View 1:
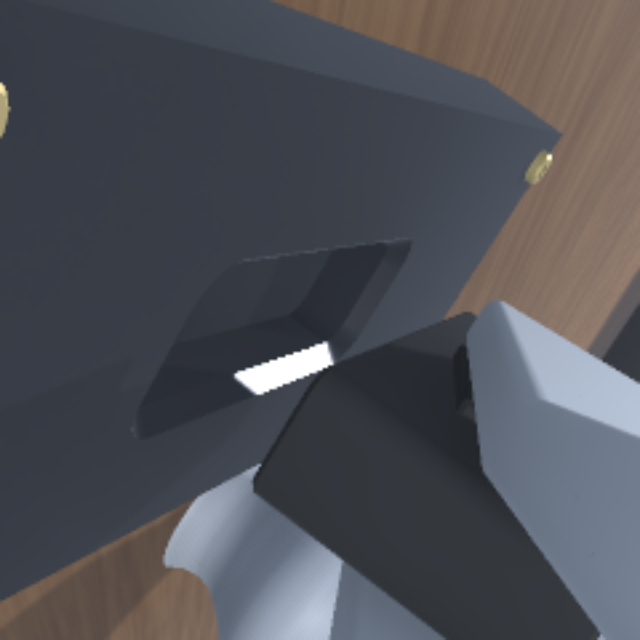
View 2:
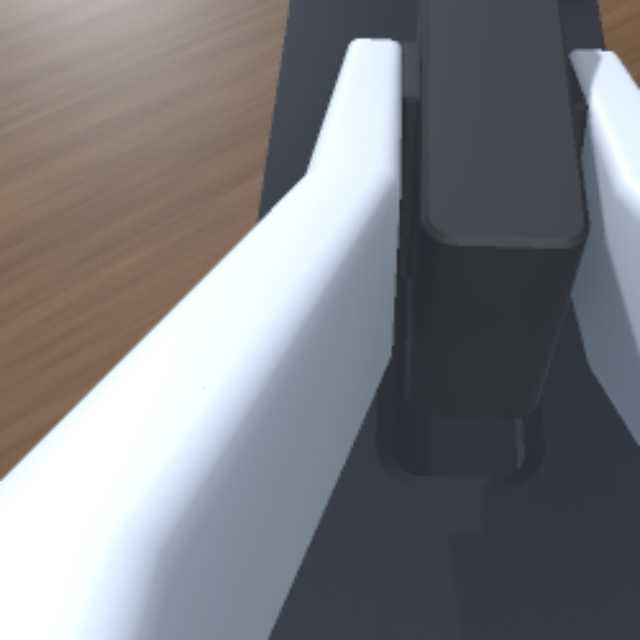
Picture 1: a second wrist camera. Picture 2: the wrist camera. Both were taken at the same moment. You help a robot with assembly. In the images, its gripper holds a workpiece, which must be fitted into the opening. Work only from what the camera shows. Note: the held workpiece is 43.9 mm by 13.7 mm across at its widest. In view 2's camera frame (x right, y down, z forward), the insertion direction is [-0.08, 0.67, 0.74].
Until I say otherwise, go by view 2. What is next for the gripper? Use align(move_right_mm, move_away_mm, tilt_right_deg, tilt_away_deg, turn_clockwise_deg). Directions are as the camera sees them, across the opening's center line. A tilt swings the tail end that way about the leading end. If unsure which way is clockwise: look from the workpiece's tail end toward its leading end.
align(-0.3, -0.2, 0, 0, 0)
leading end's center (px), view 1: [375, 384]
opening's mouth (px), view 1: [296, 323]
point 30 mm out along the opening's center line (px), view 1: [534, 501]
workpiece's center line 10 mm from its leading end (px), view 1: [454, 443]
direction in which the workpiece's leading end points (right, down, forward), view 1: [-0.80, -0.60, 0.08]
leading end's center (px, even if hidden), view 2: [467, 241]
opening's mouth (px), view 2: [457, 292]
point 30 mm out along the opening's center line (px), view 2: [482, 127]
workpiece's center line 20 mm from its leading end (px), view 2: [485, 125]
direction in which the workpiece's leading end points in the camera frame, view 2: [-0.08, 0.67, 0.74]
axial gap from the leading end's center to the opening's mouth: 10 mm
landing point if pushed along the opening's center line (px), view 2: [460, 290]
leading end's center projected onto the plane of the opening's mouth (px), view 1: [296, 325]
